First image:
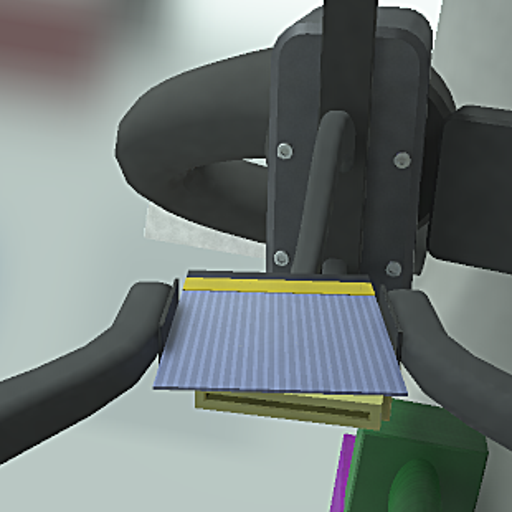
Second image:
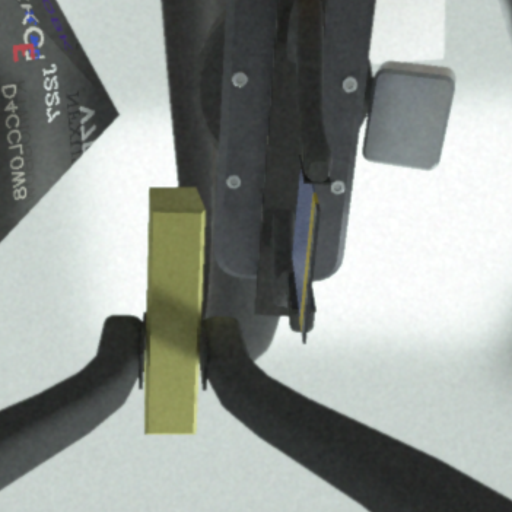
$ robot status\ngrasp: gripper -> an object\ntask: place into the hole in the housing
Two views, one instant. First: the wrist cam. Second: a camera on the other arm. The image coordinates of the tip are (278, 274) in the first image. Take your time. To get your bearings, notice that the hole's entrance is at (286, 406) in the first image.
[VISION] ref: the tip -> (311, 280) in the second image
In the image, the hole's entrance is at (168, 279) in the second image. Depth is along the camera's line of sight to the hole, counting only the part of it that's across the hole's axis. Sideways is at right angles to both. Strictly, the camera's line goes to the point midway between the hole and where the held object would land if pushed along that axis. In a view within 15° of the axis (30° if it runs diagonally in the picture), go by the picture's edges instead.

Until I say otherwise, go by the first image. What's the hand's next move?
Tilt the object's tail end 8° left and 10° to the far side, pivoting on its tip. Move the object 9.1 mm right and 27.1 mm to the far side. Then guide it straight in.
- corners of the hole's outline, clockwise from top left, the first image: (205, 393), (369, 413), (369, 419), (205, 400)
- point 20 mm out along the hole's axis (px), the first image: (265, 474)
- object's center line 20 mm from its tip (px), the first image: (279, 317)
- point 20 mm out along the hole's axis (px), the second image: (165, 254)
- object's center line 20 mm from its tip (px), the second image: (304, 240)
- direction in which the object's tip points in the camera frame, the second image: [-0.07, 0.40, -0.91]
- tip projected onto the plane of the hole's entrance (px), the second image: (317, 287)
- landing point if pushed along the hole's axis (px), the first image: (284, 261)
